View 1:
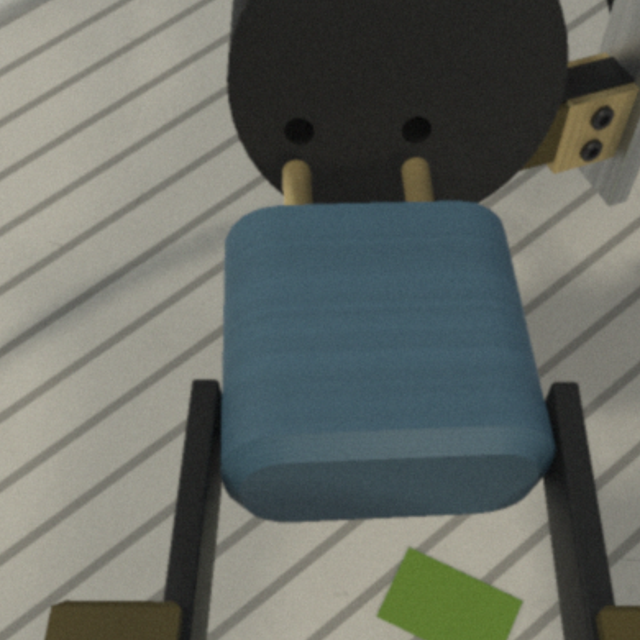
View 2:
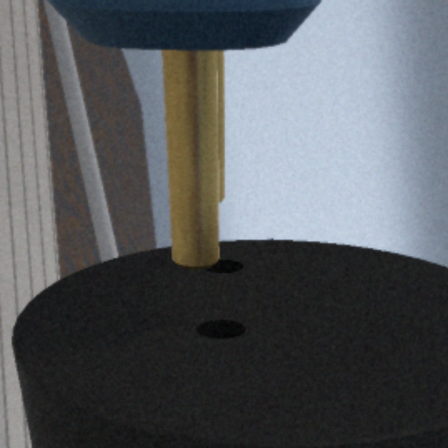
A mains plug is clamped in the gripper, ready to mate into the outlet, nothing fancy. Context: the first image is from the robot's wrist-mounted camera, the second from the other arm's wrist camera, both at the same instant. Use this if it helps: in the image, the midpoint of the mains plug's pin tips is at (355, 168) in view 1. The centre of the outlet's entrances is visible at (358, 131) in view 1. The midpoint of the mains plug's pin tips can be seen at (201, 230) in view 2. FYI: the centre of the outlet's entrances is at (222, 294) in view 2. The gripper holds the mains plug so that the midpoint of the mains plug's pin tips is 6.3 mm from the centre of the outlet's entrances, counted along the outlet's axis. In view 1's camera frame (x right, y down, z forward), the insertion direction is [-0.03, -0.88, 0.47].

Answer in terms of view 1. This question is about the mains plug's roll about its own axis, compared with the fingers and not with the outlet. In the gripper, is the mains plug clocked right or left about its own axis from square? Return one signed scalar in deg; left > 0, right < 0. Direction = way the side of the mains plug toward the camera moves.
-1.5

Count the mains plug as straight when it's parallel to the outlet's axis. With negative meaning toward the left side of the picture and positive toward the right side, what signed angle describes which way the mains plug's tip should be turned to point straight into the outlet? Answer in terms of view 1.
+2.2°

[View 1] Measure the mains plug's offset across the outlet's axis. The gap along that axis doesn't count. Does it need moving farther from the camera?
No.

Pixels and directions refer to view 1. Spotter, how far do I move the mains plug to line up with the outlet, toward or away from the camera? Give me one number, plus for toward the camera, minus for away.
+2.1 mm

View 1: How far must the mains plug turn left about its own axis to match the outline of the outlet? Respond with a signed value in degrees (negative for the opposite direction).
1.1
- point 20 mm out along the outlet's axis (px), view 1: (362, 218)
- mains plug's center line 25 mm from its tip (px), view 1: (368, 285)
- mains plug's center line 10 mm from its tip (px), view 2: (198, 116)
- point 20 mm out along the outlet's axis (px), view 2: (220, 68)
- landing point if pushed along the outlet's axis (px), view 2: (202, 293)
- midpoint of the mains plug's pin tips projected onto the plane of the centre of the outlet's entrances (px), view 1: (354, 142)
